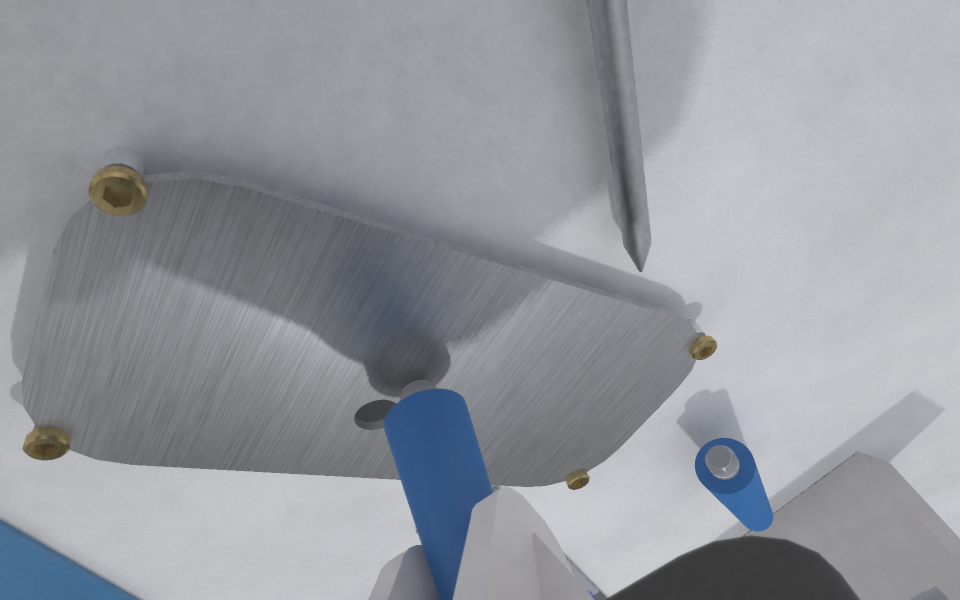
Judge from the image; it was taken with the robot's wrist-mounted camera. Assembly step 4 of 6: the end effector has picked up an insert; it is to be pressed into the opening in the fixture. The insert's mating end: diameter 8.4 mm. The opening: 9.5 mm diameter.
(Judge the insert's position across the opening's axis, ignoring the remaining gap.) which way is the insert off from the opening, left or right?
right
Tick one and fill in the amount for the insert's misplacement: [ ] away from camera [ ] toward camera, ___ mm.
Toward camera, 6.0 mm
